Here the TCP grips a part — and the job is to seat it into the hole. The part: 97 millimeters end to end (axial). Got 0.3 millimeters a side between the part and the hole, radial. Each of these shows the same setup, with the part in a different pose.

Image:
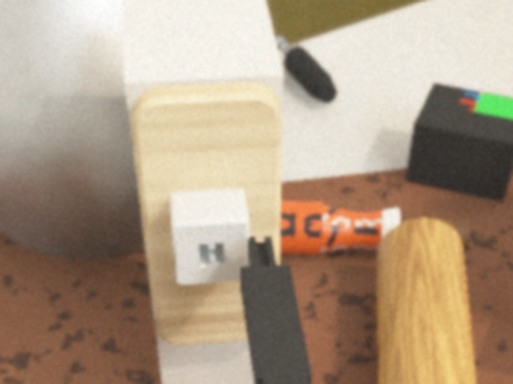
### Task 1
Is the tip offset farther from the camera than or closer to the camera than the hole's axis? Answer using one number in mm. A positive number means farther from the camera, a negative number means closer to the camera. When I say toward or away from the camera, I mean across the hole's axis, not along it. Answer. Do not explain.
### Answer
-2.6

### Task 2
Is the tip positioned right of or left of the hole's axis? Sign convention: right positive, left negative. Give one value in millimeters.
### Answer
8.8

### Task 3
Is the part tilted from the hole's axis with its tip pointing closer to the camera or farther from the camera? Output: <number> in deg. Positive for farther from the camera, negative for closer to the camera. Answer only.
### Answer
0

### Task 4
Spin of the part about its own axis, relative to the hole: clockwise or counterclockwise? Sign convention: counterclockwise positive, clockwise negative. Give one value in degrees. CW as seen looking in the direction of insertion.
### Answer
-3

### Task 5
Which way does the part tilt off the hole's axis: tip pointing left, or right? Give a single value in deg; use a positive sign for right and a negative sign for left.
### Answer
0

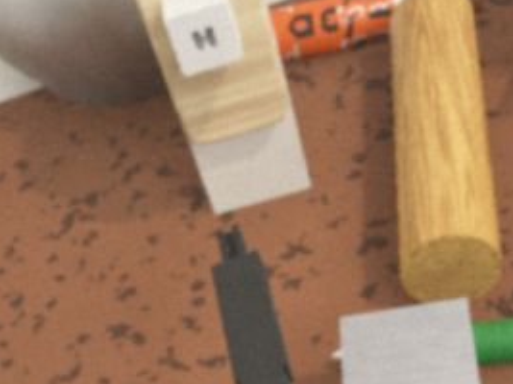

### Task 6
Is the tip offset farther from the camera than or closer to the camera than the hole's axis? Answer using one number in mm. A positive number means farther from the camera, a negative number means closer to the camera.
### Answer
0.5

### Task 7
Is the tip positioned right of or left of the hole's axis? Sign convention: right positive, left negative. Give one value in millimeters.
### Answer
-1.2

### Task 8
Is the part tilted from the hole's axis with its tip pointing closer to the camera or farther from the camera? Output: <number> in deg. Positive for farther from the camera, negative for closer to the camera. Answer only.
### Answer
2

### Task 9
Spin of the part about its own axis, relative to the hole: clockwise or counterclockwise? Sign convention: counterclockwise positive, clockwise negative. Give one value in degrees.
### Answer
3

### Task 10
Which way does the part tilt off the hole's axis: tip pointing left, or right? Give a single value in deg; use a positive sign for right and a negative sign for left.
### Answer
-3

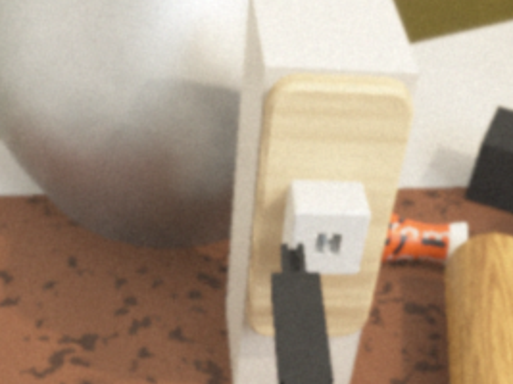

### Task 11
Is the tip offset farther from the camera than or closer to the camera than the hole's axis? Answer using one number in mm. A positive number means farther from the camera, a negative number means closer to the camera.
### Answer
-1.9

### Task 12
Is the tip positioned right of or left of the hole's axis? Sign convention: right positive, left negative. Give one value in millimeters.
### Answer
-6.8

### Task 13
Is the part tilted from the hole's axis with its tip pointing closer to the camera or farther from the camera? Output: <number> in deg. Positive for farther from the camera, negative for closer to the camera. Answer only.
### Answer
1

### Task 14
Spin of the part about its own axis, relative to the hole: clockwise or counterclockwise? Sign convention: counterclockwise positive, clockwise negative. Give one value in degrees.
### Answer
5

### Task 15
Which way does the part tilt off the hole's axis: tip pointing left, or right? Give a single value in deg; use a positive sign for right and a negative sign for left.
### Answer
2

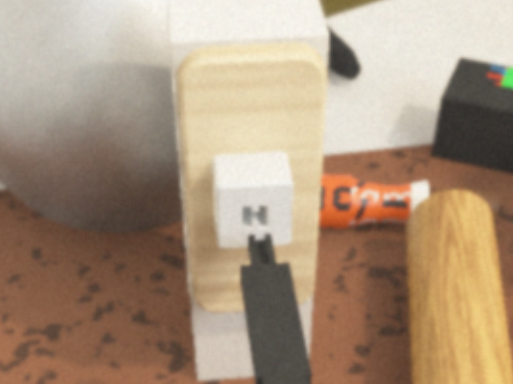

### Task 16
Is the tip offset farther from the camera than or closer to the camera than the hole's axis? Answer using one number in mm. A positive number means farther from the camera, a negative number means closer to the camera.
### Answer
0.0

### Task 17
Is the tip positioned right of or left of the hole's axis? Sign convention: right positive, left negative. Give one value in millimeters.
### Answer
0.0

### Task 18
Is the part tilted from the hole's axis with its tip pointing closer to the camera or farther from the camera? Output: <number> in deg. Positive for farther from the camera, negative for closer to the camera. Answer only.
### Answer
0

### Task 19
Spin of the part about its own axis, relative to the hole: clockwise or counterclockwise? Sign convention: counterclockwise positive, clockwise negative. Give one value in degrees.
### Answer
0

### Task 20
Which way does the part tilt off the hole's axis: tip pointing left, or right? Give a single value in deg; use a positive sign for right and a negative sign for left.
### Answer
0

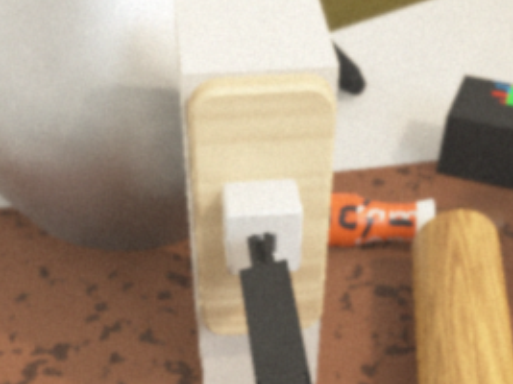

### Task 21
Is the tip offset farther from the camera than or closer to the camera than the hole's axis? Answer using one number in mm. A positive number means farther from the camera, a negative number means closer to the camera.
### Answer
-3.8

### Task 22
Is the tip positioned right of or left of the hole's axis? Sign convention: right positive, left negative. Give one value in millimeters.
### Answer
-0.8

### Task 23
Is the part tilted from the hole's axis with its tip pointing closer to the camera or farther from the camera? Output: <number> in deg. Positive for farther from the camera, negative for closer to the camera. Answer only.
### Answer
0

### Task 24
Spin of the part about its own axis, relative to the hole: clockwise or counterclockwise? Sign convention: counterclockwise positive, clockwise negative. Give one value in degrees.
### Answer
12

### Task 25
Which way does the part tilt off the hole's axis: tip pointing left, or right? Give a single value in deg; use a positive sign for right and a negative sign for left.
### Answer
0

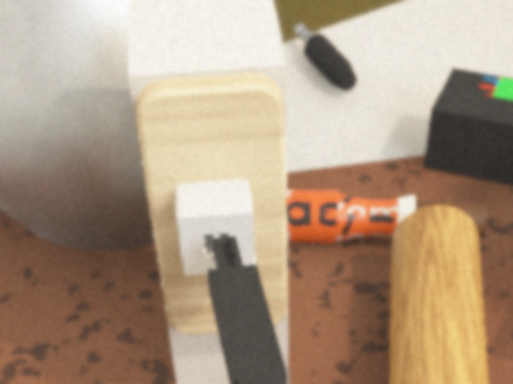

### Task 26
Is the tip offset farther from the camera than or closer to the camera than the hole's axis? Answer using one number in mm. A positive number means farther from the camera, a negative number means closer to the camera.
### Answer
-4.1

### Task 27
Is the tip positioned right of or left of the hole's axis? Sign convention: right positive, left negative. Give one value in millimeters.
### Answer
1.3

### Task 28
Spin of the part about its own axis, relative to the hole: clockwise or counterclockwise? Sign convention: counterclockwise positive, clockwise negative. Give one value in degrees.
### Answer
-2

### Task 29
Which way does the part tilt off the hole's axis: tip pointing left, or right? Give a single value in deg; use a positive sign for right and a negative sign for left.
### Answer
-6

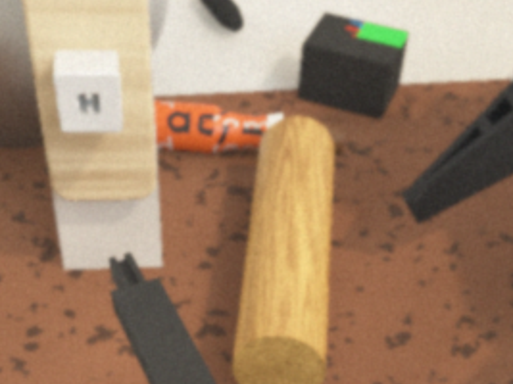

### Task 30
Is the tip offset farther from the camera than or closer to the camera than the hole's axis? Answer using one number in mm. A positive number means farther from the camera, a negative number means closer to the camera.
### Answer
-6.8

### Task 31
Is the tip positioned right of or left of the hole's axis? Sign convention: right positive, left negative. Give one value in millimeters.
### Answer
5.7

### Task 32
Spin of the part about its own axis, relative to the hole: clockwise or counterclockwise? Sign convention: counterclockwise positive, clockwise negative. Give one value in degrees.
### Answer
3

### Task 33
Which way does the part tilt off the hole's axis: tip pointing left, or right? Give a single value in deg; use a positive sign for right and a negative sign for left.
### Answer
-17

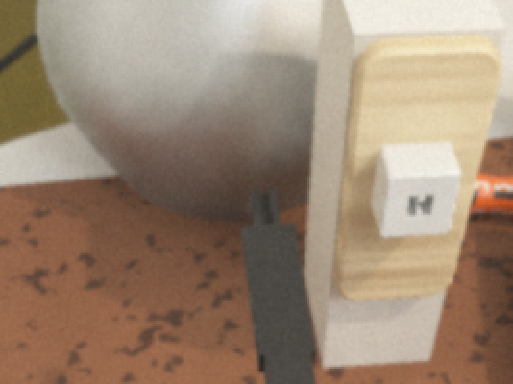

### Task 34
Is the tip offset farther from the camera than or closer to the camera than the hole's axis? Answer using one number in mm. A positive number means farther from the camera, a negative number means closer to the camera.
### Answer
-18.5

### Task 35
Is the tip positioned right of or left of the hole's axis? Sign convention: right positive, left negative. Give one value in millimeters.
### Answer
-26.8

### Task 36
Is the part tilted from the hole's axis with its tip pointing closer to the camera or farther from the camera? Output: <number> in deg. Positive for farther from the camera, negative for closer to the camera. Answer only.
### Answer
-6

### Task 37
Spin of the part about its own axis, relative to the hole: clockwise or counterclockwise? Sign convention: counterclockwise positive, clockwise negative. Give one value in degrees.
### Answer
0

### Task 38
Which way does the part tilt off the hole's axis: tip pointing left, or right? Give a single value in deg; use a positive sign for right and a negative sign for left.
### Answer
2
